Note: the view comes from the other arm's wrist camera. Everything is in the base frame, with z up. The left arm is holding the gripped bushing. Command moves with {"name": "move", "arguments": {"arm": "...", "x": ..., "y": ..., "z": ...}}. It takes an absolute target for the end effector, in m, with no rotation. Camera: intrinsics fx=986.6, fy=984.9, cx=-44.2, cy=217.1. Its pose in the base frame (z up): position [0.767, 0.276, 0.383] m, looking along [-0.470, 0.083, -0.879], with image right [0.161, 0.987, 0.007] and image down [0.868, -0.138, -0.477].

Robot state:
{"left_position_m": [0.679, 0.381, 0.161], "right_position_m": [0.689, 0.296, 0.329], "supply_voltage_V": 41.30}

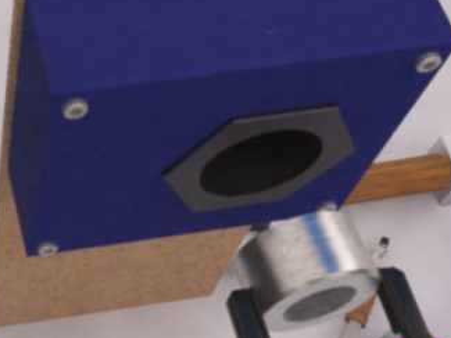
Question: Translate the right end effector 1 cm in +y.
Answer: {"name": "move", "arguments": {"arm": "right", "x": 0.689, "y": 0.306, "z": 0.329}}
